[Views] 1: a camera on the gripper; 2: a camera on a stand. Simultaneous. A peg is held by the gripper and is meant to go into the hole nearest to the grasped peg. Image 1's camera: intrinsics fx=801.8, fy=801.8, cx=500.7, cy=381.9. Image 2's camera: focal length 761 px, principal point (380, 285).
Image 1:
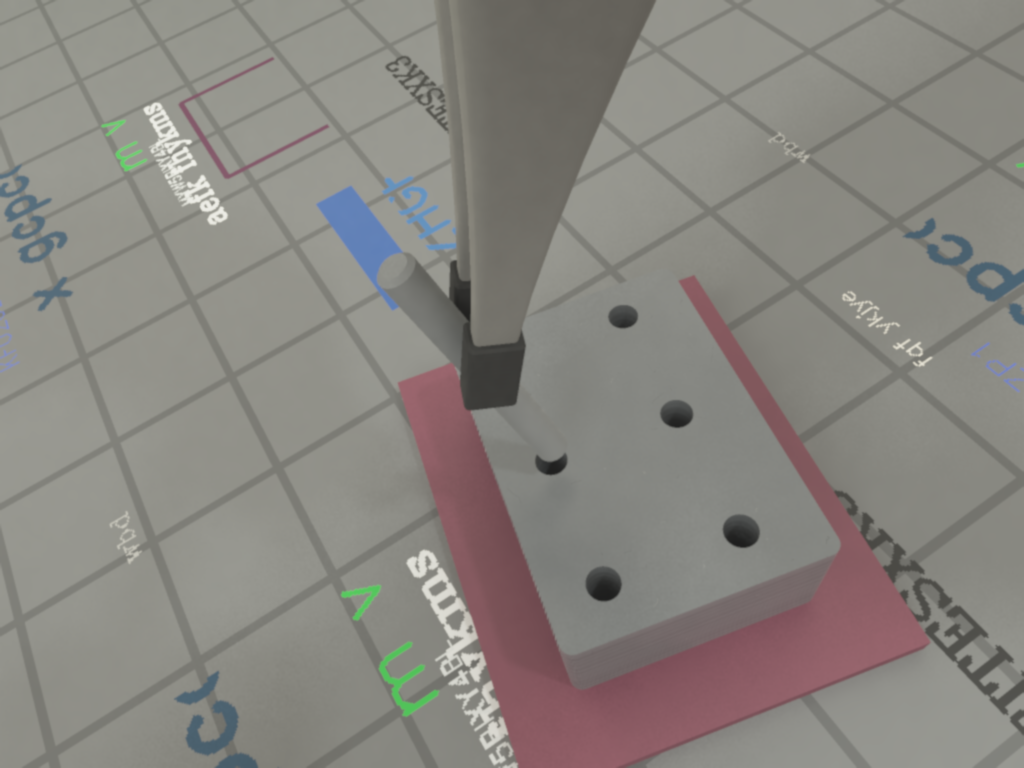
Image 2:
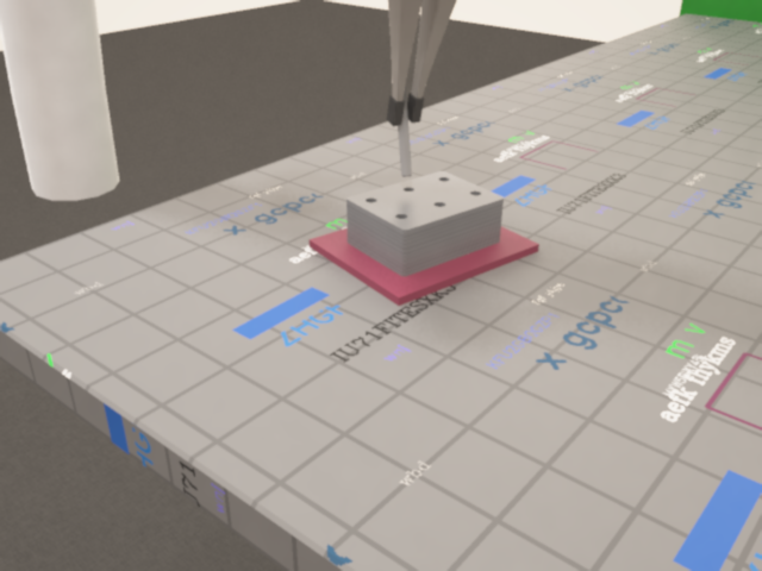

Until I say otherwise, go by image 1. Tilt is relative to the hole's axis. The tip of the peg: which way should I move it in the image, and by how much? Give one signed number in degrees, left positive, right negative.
17°

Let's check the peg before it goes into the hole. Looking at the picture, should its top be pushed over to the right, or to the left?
Right

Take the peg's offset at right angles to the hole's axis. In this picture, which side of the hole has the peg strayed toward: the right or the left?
It has strayed toward the right.

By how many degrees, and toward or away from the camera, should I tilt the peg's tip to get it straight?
3 degrees, away from the camera.

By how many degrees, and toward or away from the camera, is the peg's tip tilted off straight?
3 degrees, toward the camera.

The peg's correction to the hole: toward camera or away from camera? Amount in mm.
Away from camera, 3 mm.
